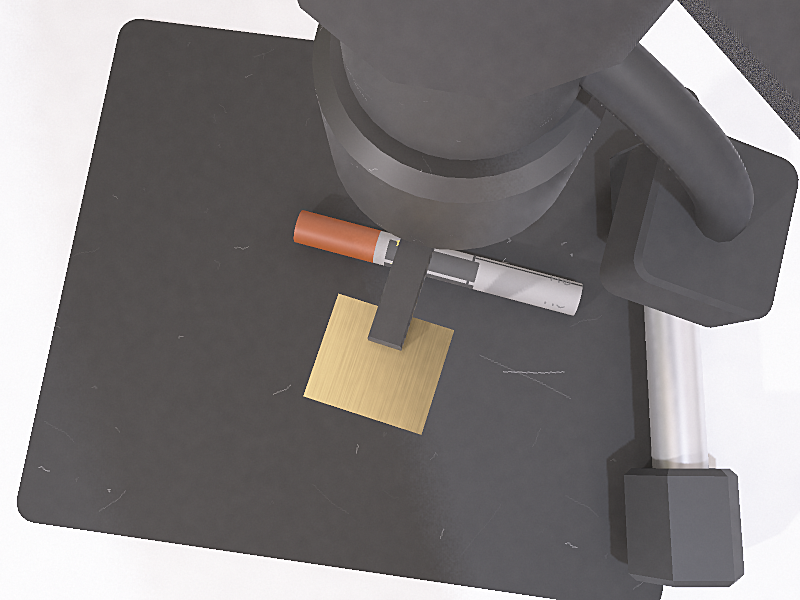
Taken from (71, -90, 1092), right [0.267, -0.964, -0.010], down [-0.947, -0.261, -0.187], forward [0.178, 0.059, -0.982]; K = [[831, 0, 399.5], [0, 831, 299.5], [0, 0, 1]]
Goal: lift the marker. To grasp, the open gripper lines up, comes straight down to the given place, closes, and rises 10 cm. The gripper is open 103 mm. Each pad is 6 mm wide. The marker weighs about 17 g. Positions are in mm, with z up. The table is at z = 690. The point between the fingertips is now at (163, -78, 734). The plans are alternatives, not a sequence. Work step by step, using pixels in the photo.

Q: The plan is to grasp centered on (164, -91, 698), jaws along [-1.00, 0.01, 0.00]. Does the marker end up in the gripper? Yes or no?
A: Open fingertips: (433, 371) and (489, 172)
Their height above the table: 8 mm
Way in: clear.
The fingers overlap it by 8 mm from their tips.
Width at the pads: 15 mm
Once gripped, the pads press on it about 5° from head-on.
Weight: about 17 g
Center of mass: (436, 262), 13 mm horizontally from the middle of where it's gripped
The pads can hold that.
Answer: Yes

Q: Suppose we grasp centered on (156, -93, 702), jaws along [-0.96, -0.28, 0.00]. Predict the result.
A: Open fingertips: (459, 181) and (465, 392)
Their height above the table: 12 mm
Way in: clear.
The fingers overlap it by 4 mm from their tips.
They meet a corner or a slope.
That's too steep for friction to hold.
Answer: It slips out of the fingers as they lift.

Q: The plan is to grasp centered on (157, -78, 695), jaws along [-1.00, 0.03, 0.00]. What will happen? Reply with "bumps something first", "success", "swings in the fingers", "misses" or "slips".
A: Open fingertips: (399, 378) and (461, 181)
Their height above the table: 5 mm
Way in: clear.
The fingers overlap it by 11 mm from their tips.
Width at the pads: 15 mm
Once gripped, the pads press on it head-on.
Weight: about 17 g
Center of mass: (436, 262), 0 mm horizontally from the middle of where it's gripped
The pads can hold that.
Answer: success
